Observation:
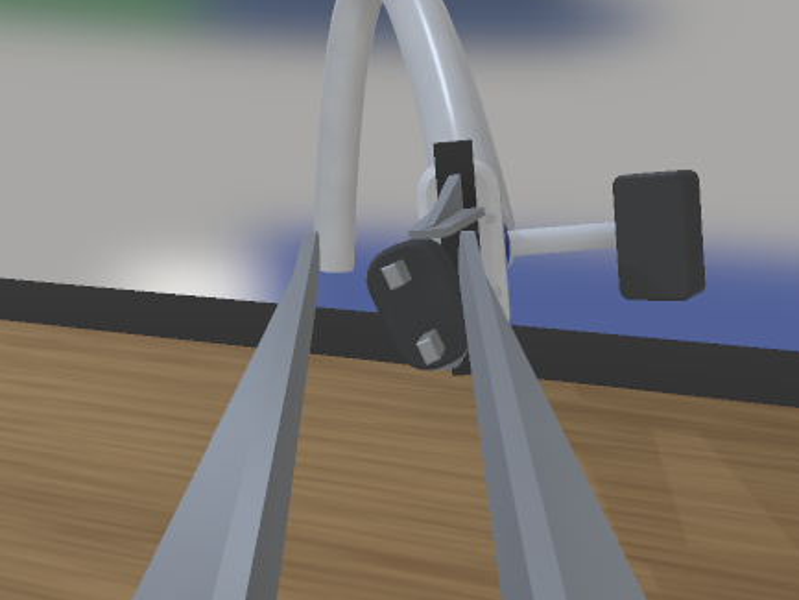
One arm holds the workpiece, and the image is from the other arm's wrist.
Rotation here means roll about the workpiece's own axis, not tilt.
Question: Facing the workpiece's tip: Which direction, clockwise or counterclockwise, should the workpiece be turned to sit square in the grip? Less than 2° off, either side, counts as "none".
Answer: clockwise
